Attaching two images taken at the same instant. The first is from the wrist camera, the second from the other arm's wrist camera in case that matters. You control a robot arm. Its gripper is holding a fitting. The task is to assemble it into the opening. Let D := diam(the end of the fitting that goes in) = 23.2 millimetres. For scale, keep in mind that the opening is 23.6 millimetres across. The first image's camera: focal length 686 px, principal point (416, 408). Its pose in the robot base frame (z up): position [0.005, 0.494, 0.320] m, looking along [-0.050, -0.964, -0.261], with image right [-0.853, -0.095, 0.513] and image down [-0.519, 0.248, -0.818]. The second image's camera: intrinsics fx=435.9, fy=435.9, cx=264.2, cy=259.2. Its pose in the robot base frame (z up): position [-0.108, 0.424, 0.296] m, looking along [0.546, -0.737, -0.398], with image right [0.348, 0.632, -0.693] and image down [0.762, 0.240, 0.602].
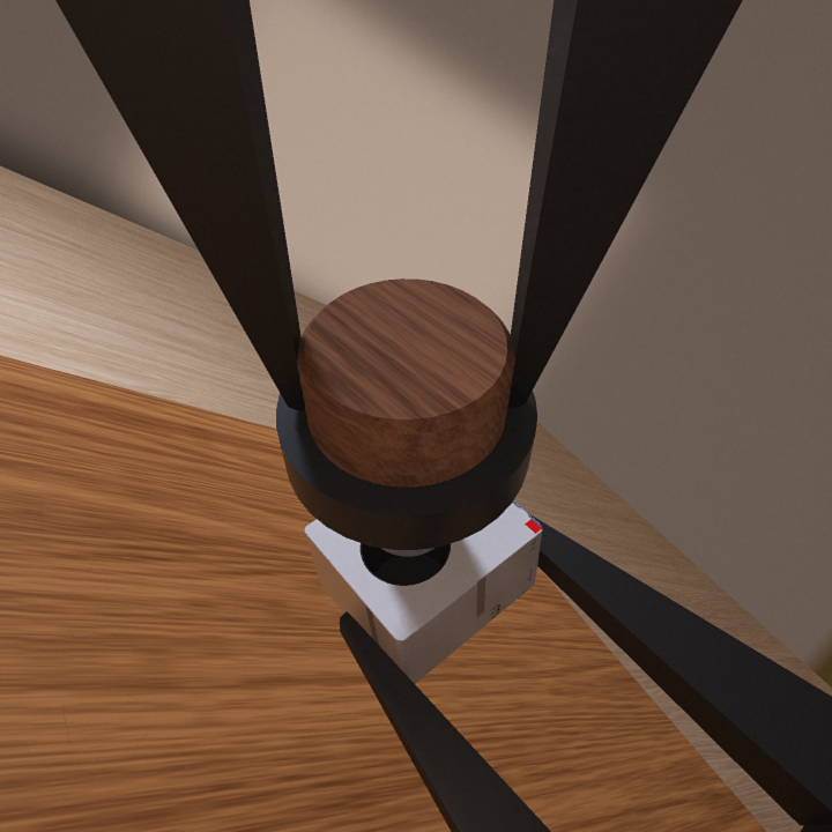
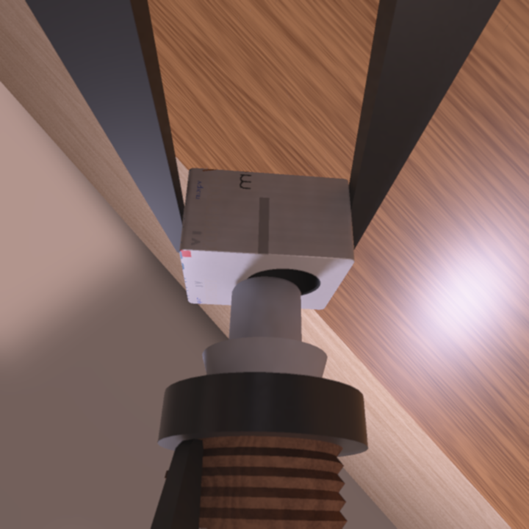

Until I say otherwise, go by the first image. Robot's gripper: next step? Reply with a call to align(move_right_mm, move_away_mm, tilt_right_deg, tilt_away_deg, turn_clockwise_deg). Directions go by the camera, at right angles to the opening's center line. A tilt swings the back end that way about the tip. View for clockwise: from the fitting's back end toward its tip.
align(-1.5, -6.9, -3, 3, 0)
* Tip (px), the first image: (408, 520)
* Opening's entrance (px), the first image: (405, 544)
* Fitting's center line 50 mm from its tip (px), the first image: (406, 400)
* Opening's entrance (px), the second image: (283, 284)
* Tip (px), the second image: (266, 292)
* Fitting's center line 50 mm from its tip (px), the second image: (262, 453)
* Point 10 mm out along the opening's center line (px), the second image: (282, 313)
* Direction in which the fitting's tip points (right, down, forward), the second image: [0.02, -0.86, 0.50]
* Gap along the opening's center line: 1 mm
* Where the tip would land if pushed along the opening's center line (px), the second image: (266, 288)
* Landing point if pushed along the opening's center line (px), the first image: (408, 523)
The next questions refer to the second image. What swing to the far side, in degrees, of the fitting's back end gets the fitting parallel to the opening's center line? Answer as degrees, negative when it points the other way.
4
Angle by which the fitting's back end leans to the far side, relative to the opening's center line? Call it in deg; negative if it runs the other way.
-4
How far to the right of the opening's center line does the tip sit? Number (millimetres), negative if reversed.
-6
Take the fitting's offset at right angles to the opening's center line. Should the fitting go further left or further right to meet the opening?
right
